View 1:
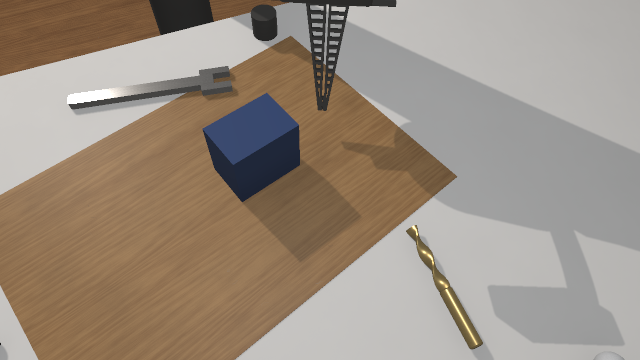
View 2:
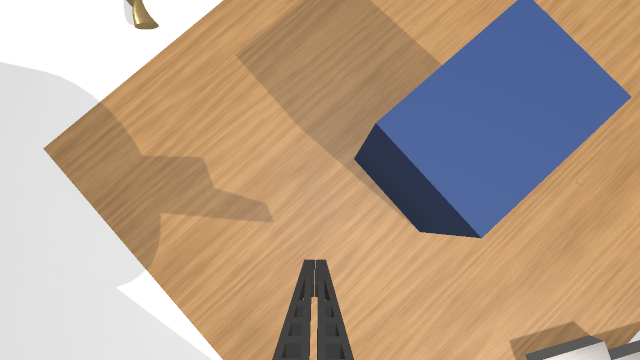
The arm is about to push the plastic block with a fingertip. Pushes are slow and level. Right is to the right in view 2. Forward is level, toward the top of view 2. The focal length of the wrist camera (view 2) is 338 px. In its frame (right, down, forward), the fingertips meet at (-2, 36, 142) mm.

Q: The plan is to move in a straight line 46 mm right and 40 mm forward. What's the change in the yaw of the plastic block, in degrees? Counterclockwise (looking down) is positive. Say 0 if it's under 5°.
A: 0
